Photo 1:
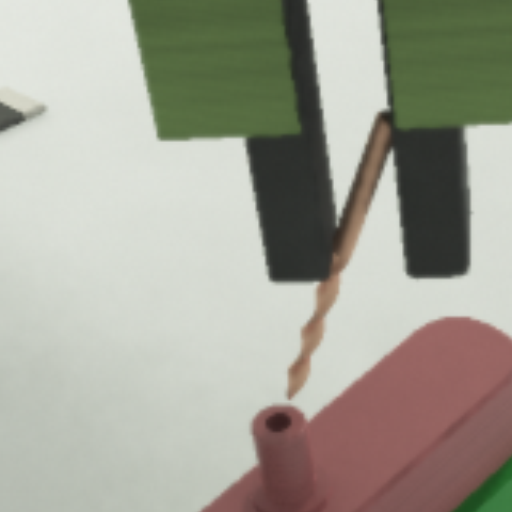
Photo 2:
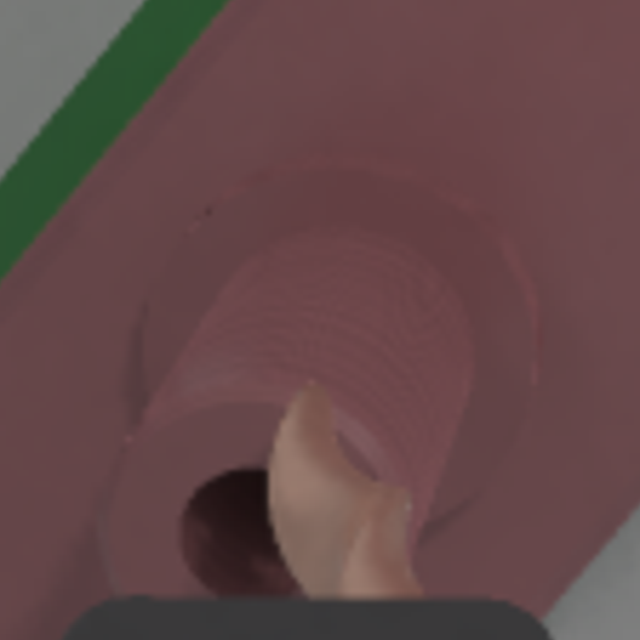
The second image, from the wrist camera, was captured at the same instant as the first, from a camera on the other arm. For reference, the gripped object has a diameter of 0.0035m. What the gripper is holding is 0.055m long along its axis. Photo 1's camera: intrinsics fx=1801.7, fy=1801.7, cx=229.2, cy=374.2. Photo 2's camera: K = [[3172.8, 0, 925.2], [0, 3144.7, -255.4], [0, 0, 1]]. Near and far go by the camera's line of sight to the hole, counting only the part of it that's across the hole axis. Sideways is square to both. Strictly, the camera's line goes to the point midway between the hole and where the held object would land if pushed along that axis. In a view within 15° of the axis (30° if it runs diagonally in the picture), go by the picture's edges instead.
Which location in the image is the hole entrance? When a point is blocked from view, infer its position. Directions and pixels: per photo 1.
[278, 422]
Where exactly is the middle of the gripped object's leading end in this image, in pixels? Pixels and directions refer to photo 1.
[291, 391]
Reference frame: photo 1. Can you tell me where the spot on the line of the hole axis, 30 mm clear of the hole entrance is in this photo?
[251, 276]
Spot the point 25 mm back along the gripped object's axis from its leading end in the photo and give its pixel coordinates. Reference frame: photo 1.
[331, 277]
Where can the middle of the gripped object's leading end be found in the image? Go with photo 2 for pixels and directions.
[303, 444]
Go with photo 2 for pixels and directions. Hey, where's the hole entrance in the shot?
[251, 536]
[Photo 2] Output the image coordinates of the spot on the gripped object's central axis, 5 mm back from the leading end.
[341, 513]
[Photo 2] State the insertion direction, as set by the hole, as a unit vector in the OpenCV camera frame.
[-0.02, -0.15, 0.99]
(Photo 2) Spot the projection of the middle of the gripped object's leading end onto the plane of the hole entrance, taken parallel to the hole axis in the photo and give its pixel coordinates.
[321, 407]
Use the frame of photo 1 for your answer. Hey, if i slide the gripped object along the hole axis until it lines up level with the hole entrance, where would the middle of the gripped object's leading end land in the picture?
[293, 404]
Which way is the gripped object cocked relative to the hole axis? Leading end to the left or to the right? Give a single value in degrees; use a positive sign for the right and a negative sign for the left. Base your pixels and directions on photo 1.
-20
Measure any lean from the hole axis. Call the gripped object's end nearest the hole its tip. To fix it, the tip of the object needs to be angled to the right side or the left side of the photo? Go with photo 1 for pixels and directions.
It needs to be angled to the right side.
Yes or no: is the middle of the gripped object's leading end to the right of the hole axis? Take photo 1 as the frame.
Yes
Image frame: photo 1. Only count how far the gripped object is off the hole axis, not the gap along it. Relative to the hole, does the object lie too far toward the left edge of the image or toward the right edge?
It lies too far toward the right edge.
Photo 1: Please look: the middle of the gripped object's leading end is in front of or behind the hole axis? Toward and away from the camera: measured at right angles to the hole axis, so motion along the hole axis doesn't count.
Behind
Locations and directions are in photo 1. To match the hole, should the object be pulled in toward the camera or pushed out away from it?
Pulled in
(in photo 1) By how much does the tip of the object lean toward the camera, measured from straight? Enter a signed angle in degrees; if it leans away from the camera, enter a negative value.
-5°
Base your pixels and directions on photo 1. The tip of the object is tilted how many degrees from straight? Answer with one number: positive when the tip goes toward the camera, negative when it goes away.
-5°
